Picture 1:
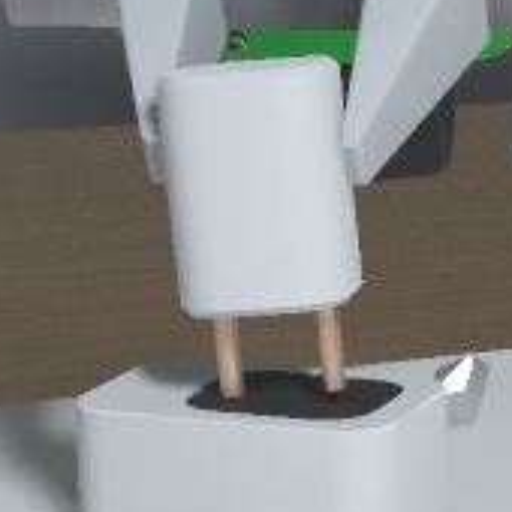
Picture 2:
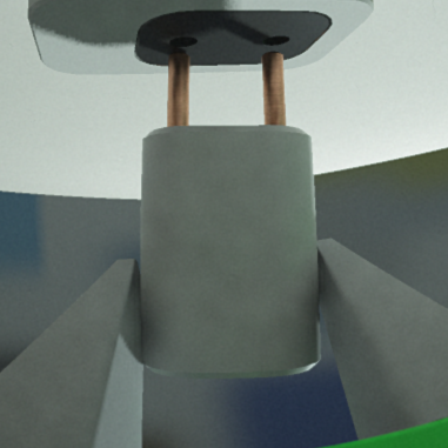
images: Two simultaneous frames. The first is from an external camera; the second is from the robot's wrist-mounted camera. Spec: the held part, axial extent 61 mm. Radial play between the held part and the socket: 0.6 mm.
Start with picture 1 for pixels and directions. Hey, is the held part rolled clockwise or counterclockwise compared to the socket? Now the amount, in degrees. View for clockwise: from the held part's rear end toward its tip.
12 degrees counterclockwise

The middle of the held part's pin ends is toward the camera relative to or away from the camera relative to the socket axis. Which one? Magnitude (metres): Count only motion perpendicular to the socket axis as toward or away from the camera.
0.0039 m toward

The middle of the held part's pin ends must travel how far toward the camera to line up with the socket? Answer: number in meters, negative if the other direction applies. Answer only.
-0.0039

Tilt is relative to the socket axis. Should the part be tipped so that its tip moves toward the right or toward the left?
Its tip should move toward the left.

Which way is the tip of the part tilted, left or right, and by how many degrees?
Right, 5 degrees

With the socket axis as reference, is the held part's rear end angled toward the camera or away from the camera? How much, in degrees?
3 degrees away

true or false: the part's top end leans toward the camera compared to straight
false
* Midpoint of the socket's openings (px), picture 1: [295, 394]
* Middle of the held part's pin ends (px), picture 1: [284, 394]
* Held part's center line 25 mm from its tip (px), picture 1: [269, 261]
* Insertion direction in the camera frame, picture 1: [-0.01, 0.98, 0.20]
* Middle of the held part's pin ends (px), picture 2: [225, 54]
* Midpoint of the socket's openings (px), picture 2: [230, 41]
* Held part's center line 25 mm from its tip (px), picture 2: [227, 177]
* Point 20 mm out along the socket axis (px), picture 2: [242, 141]
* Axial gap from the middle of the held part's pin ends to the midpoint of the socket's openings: 0.0012 m
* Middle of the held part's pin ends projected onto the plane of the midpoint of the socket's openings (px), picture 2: [225, 49]
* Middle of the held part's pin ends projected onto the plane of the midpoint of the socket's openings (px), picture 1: [284, 400]

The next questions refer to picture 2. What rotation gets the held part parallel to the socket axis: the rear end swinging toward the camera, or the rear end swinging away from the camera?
Away

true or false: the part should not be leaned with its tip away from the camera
true
